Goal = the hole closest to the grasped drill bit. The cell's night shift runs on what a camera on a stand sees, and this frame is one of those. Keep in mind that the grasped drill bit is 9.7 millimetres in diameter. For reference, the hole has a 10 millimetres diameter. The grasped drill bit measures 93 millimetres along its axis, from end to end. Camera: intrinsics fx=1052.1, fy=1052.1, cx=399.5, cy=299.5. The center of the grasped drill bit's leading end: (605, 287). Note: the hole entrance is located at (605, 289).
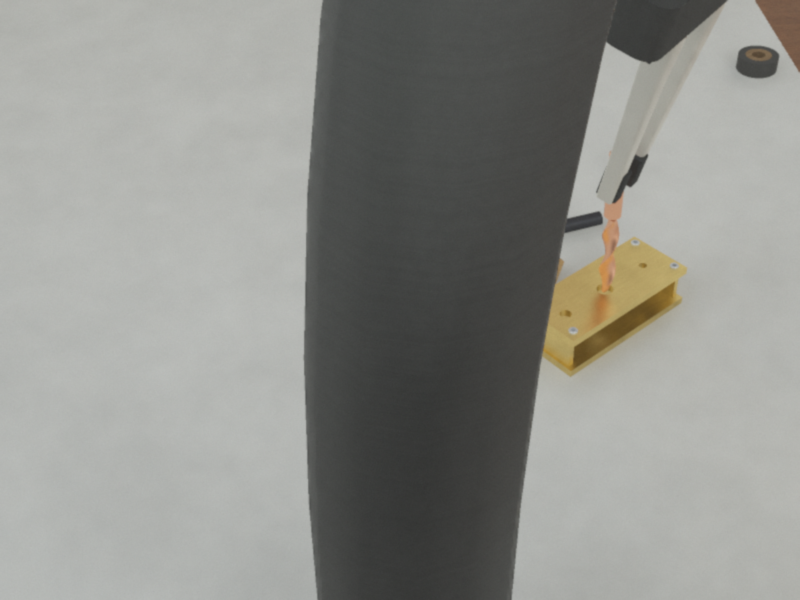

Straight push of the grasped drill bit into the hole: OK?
Yes. It's lined up and straight, so push it straight in.
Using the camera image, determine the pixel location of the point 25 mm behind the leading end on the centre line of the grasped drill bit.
(608, 253)
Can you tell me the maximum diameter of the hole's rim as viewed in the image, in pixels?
17
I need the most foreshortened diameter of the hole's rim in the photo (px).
11
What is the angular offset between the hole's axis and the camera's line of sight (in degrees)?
50
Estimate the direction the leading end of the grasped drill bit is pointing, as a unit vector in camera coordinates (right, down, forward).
[0.05, 0.76, 0.65]
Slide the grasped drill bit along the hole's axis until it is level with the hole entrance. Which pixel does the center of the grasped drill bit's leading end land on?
(605, 289)
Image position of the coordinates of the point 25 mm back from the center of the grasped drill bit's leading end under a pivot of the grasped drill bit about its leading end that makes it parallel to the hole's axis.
(608, 253)
